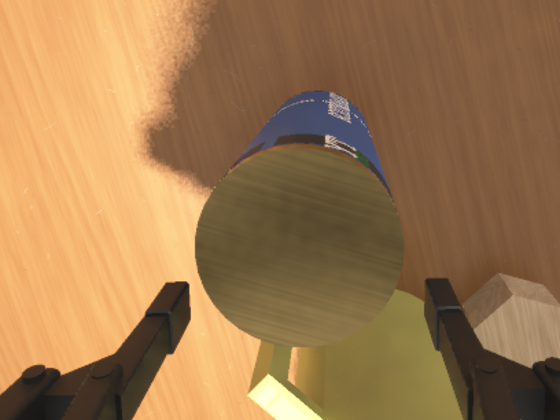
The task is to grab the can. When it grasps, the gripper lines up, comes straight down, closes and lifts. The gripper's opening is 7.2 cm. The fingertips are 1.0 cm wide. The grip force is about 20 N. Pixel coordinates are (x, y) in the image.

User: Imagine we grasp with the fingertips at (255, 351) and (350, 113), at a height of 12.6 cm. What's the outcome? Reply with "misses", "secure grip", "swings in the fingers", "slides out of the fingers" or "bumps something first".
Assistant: secure grip
